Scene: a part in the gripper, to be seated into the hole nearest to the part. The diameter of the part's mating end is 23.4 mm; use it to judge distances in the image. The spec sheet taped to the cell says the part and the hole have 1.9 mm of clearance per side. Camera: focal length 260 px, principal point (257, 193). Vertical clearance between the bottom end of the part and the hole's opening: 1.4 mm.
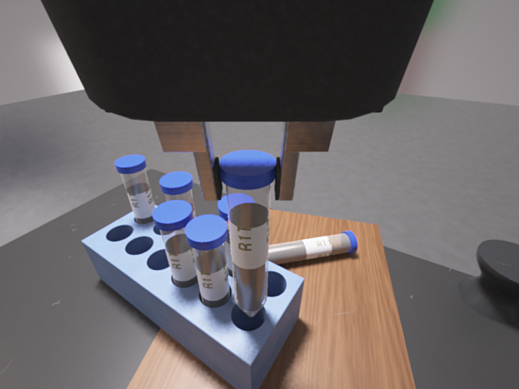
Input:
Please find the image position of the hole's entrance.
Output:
(248, 313)

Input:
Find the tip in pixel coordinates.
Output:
(251, 313)

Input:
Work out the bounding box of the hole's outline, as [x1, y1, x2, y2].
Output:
[231, 298, 266, 331]

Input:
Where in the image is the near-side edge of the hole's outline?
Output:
(249, 331)

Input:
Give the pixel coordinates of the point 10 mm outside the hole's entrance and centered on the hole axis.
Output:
(248, 306)

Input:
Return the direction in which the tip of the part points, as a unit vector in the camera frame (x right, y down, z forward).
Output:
[0.00, 0.84, 0.55]

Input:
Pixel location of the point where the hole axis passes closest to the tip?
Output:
(248, 312)

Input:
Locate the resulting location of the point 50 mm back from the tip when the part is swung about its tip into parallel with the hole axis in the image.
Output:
(250, 269)

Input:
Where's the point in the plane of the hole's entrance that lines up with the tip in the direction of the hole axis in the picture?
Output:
(251, 314)

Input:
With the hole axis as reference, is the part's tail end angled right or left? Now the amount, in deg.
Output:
0°

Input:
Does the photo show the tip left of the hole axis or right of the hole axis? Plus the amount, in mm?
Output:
Right, 2.1 mm

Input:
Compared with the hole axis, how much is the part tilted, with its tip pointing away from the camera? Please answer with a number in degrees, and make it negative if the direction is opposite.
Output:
0
